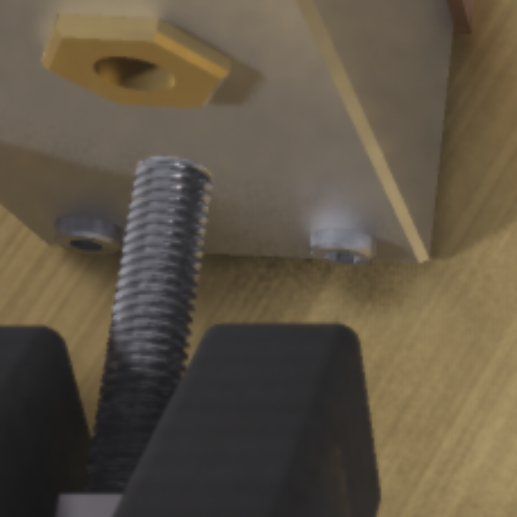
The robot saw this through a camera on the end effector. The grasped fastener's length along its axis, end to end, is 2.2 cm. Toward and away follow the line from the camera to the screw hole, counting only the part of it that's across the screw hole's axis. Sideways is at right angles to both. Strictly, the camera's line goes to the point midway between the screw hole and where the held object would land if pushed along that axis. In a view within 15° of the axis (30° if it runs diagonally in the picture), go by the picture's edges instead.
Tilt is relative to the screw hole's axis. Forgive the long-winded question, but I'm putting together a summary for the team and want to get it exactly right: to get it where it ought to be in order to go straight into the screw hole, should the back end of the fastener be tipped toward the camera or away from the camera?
Away

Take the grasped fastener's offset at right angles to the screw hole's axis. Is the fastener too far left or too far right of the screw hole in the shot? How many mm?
Right, 2.9 mm

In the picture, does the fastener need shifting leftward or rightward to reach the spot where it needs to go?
It needs shifting leftward.

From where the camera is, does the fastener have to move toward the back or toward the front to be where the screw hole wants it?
back

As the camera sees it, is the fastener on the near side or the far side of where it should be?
the near side

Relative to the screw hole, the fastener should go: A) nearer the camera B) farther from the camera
B
